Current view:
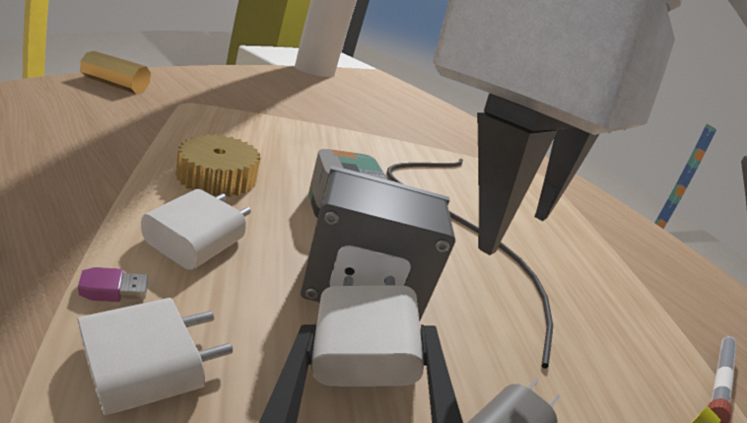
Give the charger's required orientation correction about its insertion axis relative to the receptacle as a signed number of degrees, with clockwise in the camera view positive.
16°
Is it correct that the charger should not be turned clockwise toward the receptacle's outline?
No
